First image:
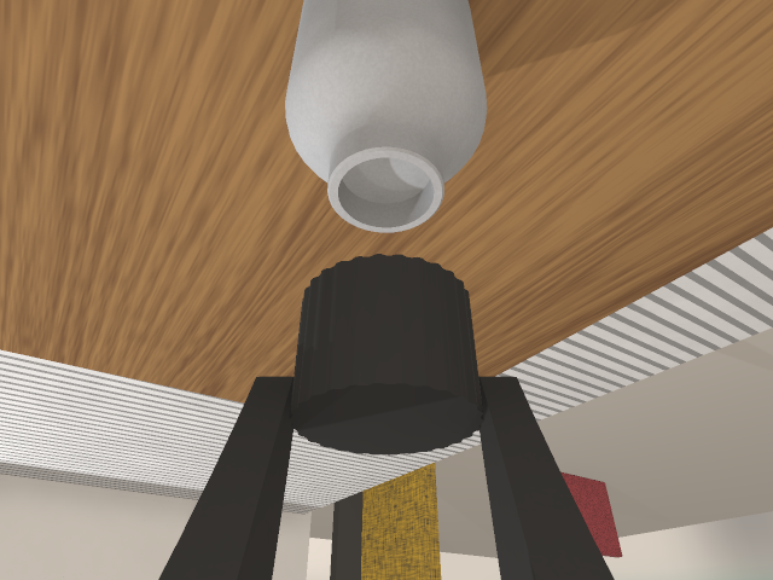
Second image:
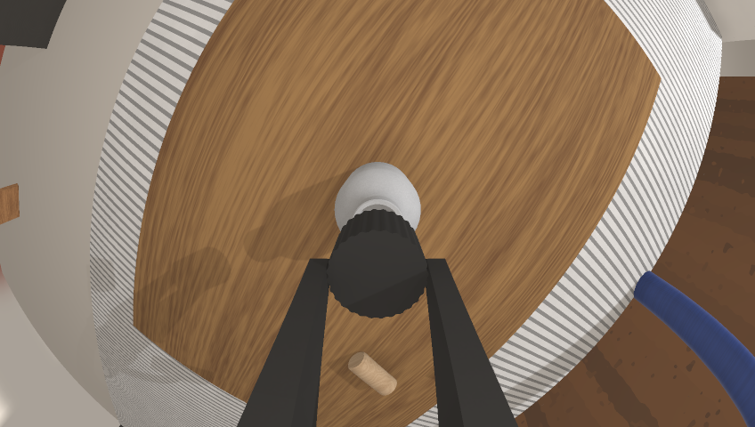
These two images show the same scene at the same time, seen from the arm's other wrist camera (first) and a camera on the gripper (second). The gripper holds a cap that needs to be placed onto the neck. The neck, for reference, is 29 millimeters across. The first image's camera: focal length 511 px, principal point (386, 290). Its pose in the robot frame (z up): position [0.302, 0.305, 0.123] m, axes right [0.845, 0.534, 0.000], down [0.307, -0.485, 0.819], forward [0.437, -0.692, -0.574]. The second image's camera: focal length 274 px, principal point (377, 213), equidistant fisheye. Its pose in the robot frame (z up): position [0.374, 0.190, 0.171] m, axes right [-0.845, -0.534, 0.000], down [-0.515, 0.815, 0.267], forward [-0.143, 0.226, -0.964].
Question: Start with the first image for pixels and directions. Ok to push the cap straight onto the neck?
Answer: Yes. It's lined up and straight, so slide it straight on.

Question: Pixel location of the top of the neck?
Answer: (386, 195)

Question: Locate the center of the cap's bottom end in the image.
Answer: (386, 306)

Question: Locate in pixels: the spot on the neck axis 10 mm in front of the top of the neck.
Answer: (385, 225)

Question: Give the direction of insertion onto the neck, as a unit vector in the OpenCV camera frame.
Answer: [0.00, -0.82, 0.57]

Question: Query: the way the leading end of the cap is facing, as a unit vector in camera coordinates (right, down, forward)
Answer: [0.00, -0.81, 0.58]

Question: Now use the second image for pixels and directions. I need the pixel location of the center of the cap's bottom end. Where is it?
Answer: (377, 248)

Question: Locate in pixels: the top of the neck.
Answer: (377, 225)

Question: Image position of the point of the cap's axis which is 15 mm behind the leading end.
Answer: (377, 264)

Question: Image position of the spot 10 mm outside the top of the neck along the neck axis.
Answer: (377, 231)

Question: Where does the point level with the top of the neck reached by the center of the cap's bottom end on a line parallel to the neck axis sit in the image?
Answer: (377, 225)

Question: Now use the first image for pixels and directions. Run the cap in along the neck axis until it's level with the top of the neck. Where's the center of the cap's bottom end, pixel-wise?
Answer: (386, 196)

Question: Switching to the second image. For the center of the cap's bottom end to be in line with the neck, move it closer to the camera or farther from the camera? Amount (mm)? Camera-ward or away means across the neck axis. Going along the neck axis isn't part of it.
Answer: 0.3 mm farther

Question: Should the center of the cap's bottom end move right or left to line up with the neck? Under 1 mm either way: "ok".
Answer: ok

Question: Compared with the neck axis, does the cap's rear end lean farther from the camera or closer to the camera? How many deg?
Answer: 0°
